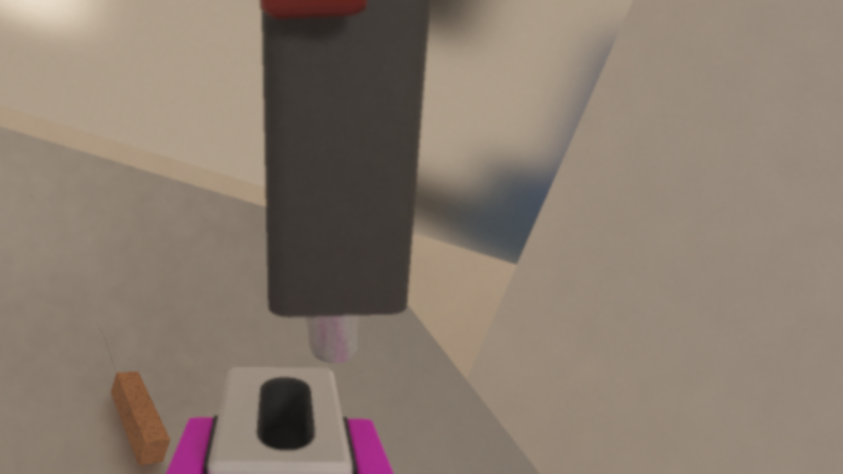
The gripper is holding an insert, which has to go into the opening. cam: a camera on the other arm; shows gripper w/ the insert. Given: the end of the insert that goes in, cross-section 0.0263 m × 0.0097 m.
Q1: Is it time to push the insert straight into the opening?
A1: Not yet. Tilt the insert's back end 11° away from the camera, pivoting on its tip. Turn it 2° clockwise, as seen from its back end. Move the insert 9 mm left and 3 mm towards the camera. Then push it straight in.

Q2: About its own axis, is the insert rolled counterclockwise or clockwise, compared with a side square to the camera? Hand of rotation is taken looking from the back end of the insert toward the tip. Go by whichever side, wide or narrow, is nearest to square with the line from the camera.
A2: counterclockwise

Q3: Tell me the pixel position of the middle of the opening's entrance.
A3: (285, 409)

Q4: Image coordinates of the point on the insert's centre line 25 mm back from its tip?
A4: (330, 221)

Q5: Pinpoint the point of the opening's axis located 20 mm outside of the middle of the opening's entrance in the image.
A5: (286, 322)

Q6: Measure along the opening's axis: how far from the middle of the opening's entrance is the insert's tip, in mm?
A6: 18 mm

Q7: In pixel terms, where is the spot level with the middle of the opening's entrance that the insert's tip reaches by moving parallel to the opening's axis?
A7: (326, 404)
